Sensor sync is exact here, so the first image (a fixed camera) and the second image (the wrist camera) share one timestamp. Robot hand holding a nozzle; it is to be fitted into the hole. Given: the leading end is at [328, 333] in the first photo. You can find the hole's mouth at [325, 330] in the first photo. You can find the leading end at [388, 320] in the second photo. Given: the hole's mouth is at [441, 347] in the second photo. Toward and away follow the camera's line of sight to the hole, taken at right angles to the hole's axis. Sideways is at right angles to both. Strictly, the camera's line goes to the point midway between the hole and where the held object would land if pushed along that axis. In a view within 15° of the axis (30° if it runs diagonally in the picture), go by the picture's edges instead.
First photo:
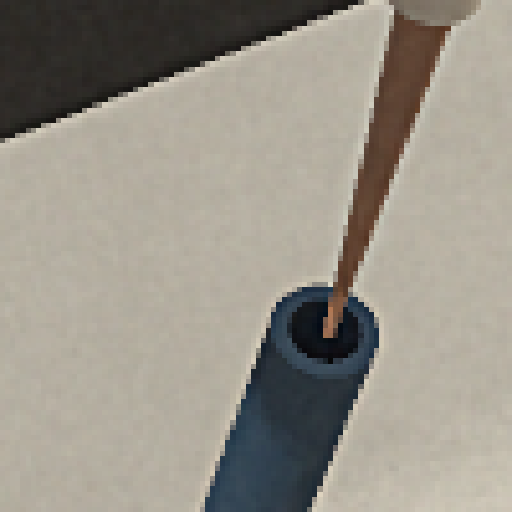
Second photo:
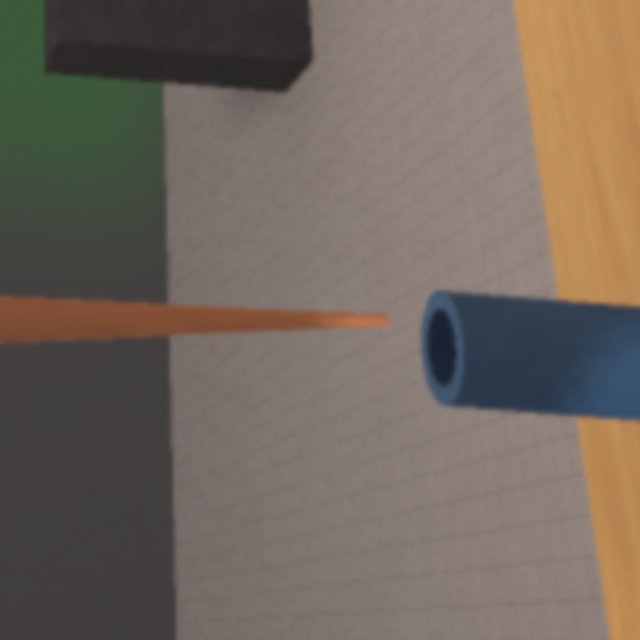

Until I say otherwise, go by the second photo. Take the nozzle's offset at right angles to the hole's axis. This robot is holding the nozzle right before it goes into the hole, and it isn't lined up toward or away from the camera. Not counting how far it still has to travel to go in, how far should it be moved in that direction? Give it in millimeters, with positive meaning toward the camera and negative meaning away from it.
-4 mm

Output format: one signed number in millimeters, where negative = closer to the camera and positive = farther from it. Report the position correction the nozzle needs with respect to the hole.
4

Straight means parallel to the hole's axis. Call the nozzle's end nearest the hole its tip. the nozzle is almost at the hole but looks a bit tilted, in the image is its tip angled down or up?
its tip is angled up.

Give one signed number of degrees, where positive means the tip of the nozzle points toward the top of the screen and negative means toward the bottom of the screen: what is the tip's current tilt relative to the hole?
4

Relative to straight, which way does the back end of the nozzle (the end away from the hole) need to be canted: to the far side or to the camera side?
Camera side
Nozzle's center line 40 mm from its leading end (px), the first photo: [406, 72]
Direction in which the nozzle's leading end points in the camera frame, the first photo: [0.03, 0.59, 0.81]
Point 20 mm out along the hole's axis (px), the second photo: [238, 331]
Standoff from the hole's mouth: 7 mm
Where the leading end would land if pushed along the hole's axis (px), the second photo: [456, 325]
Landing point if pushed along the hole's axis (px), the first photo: [315, 367]
